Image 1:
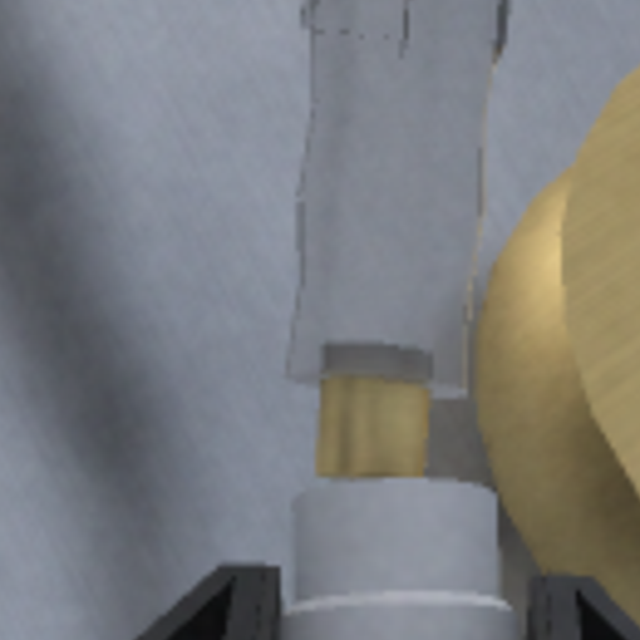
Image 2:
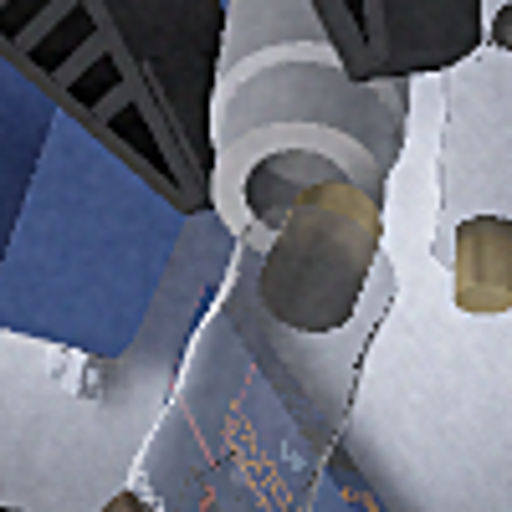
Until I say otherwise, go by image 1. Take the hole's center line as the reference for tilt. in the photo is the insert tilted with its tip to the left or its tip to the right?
left

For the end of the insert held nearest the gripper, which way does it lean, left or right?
right

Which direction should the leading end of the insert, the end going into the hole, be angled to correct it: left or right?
right

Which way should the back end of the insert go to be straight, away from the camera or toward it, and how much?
Away from the camera, 9 degrees.

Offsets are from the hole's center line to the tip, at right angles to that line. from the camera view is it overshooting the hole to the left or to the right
to the left

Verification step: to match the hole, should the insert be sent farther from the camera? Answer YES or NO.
NO

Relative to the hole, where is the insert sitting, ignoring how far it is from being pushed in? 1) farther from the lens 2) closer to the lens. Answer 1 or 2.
1
